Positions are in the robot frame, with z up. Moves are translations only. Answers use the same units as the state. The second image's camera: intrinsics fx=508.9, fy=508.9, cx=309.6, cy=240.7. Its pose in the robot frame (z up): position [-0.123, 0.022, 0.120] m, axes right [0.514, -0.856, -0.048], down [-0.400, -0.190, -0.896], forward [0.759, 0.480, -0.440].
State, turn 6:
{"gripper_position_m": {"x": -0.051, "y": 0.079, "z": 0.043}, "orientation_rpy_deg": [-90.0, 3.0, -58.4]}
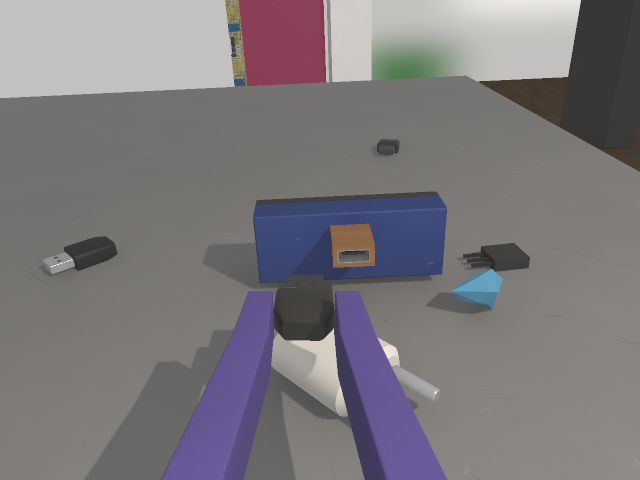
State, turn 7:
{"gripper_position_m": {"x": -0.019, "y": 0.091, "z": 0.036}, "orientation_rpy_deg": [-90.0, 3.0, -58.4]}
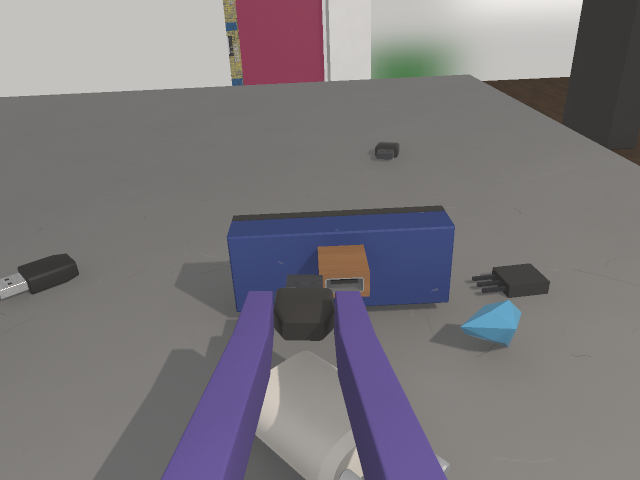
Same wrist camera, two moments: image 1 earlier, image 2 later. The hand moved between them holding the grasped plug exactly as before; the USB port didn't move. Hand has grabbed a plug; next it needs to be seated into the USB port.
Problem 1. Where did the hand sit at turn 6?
{"x": -0.051, "y": 0.079, "z": 0.043}
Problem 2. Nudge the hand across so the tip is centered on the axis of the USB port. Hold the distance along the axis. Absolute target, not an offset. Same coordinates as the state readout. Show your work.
Now at {"x": -0.019, "y": 0.091, "z": 0.036}
Move by {"x": 0.007, "y": -0.012, "z": -0.004}
x: -0.019 + 0.007 = -0.012
y: 0.091 - 0.012 = 0.079
z: 0.036 - 0.004 = 0.032
Answer: {"x": -0.012, "y": 0.079, "z": 0.032}
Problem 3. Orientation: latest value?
[-90.0, 3.0, -58.4]
